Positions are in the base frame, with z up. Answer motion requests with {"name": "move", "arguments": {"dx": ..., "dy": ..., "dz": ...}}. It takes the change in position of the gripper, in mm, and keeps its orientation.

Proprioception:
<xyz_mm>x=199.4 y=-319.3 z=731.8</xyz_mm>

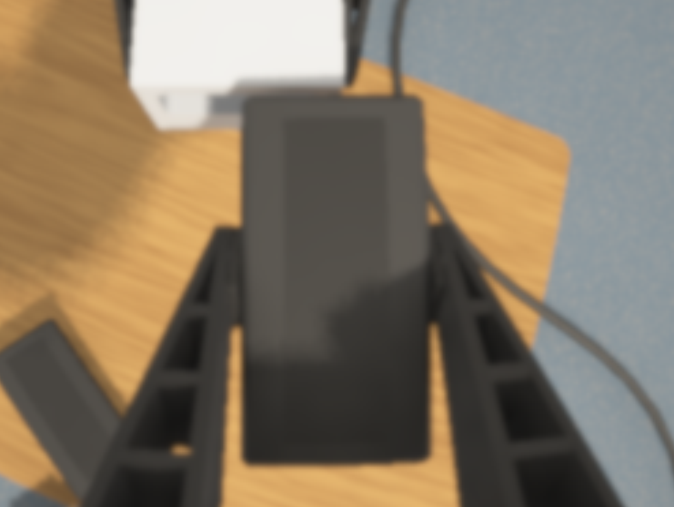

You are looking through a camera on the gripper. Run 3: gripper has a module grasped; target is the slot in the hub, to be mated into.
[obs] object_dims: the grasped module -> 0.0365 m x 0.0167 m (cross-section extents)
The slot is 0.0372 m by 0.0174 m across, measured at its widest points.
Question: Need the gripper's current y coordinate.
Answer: -319.3
